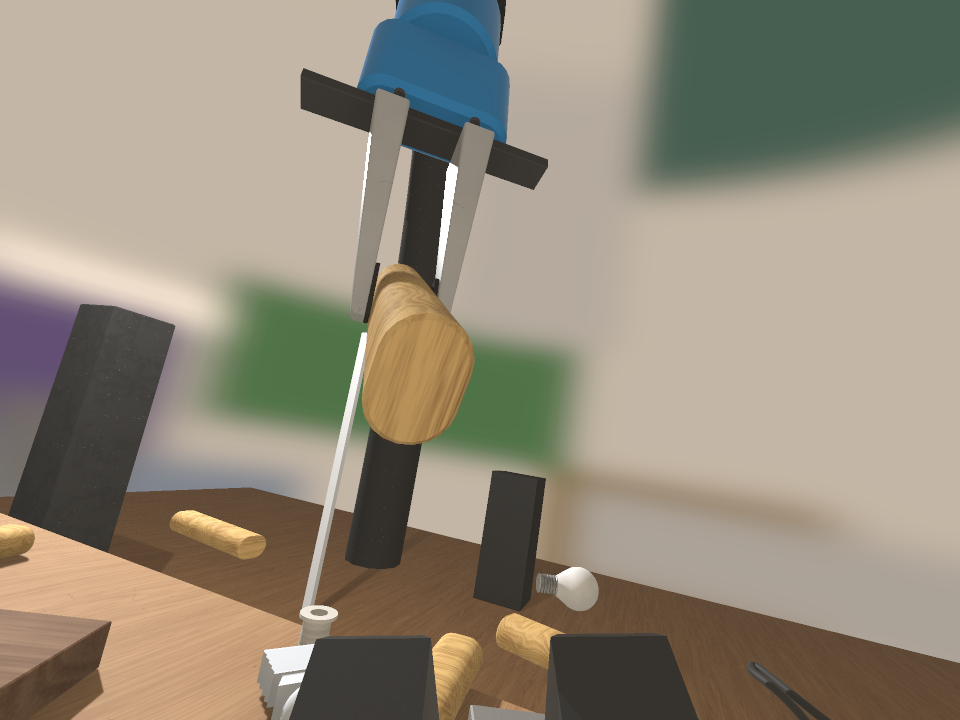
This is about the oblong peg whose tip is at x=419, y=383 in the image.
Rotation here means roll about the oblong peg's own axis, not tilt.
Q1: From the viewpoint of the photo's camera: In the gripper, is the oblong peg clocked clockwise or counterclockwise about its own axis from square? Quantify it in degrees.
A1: 5° clockwise
